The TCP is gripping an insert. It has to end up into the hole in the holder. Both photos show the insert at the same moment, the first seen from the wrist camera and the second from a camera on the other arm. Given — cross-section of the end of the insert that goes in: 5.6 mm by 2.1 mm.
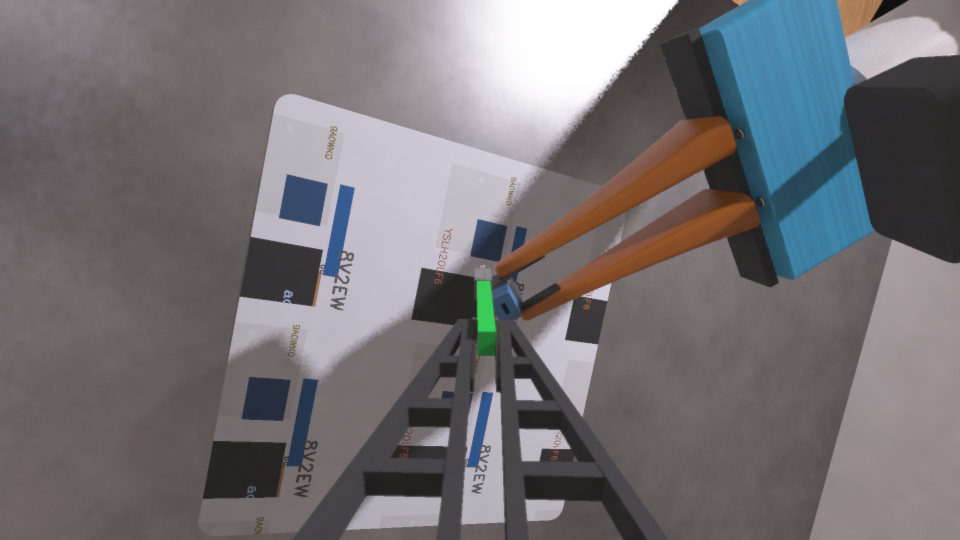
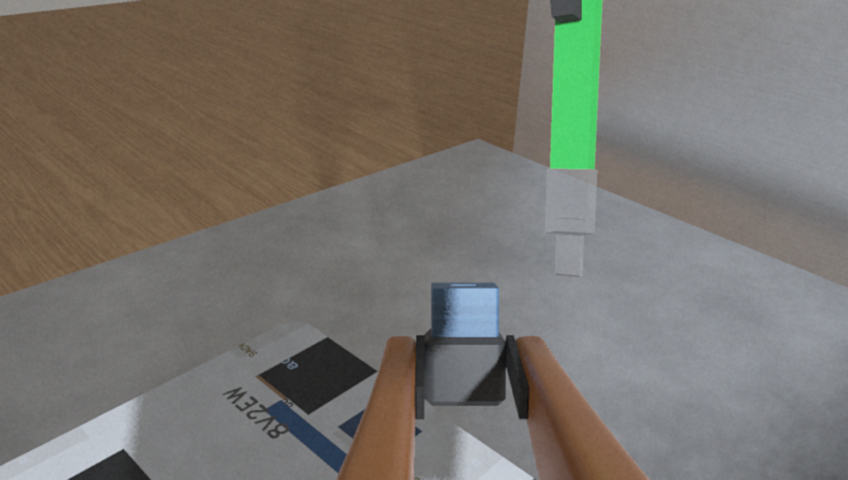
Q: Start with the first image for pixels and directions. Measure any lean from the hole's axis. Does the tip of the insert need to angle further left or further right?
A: Further right

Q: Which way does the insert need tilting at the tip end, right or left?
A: Right

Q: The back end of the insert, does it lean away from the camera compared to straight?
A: No

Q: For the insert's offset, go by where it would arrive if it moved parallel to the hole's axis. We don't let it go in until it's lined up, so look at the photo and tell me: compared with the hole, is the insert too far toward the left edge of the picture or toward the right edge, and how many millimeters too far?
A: Toward the left edge, 9.5 mm

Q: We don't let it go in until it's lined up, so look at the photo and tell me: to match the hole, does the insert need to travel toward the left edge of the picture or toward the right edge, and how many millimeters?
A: Toward the right edge, 9.5 mm

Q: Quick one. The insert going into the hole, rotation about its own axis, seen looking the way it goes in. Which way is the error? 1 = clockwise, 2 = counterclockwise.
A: 1

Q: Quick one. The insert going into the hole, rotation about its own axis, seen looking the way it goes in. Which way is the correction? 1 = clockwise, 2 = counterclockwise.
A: 2

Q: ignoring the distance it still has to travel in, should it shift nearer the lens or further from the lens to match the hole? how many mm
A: further from the lens, 19.5 mm

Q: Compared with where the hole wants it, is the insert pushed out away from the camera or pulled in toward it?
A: Pulled in
